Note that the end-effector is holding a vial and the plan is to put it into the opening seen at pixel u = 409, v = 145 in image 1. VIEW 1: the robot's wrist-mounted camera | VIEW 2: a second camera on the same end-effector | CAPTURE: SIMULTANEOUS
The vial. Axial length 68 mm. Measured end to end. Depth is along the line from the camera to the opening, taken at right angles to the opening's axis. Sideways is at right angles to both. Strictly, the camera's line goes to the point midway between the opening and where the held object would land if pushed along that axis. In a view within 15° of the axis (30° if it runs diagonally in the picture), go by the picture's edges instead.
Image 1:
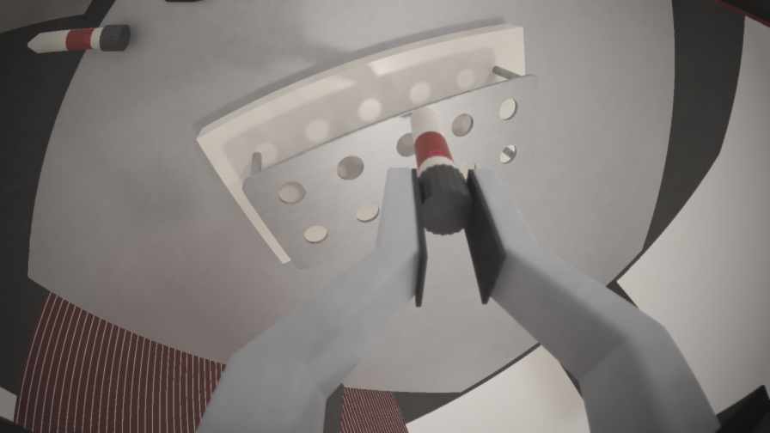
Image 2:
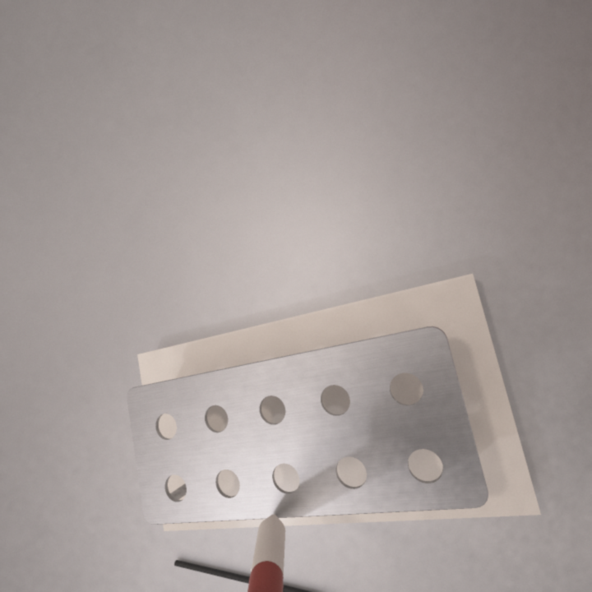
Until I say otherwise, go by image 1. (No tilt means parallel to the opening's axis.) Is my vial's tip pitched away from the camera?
Yes.
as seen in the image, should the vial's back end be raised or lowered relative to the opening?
it should be raised.
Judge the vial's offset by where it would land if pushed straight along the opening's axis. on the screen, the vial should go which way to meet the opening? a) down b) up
a
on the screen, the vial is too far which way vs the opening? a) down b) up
b
